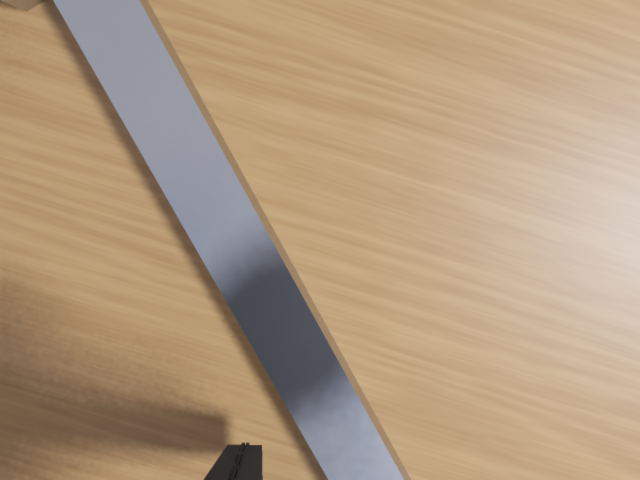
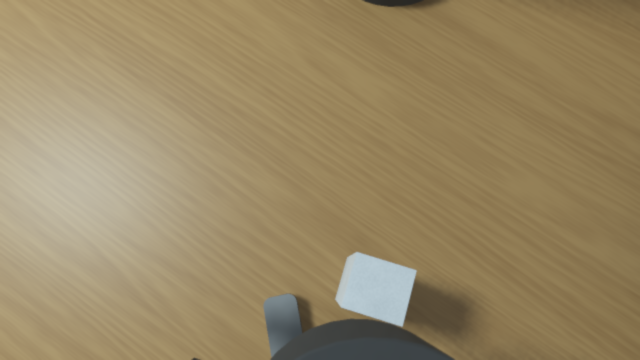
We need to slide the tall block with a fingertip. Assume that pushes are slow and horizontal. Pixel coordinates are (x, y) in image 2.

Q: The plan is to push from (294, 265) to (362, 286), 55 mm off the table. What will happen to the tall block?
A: It starts to tip over.
